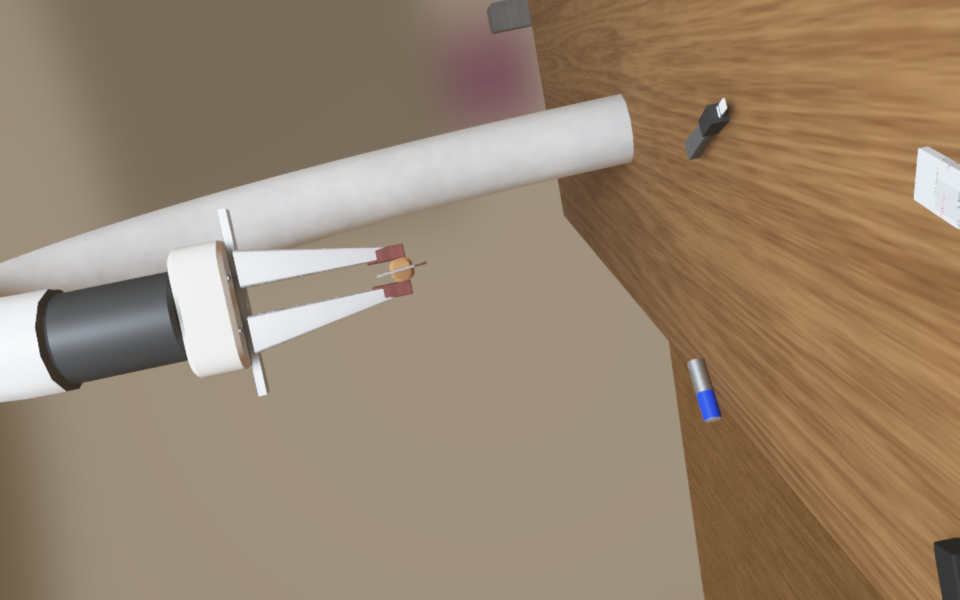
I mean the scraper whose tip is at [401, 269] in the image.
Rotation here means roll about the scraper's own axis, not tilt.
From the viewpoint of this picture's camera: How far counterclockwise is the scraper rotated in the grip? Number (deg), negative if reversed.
4.5

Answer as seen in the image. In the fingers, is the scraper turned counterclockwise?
Yes

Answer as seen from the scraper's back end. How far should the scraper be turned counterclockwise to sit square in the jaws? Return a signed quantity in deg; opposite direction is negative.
4.5
